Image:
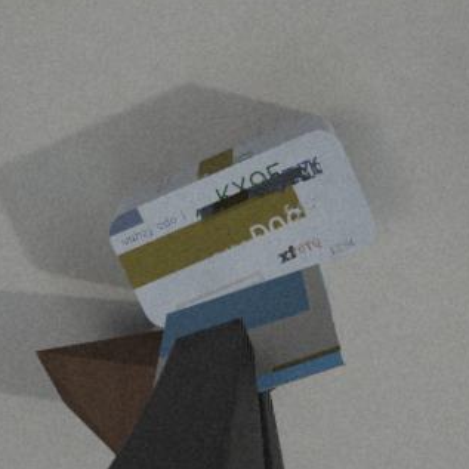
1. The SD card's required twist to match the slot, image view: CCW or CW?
CCW

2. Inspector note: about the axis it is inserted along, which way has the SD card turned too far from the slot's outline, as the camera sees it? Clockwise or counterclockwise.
clockwise

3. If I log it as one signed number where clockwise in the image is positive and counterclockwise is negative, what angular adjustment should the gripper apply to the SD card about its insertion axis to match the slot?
-5°

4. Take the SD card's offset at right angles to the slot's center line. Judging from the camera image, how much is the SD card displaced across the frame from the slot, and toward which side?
1.9 mm toward the left

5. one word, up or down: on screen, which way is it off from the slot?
up

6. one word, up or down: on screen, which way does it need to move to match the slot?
down
